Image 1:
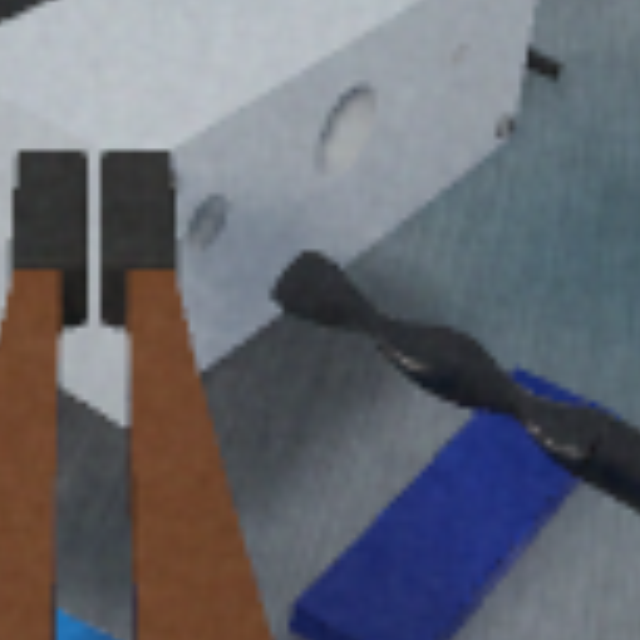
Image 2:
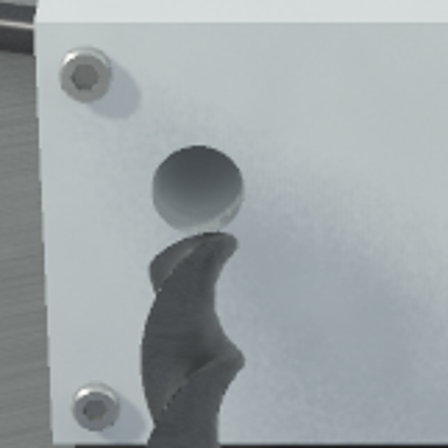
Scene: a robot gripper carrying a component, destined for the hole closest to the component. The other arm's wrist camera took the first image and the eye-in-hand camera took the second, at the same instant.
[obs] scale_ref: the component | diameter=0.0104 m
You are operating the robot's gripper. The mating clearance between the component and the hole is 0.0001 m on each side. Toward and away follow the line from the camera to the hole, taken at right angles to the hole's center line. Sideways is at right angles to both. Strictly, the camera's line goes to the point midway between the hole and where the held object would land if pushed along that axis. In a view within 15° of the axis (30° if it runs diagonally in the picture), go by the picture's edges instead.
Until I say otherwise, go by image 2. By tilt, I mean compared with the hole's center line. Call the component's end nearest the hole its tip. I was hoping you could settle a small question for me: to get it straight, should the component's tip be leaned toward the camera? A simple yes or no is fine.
No
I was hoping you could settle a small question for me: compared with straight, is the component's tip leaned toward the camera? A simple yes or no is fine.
Yes
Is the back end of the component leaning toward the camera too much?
No
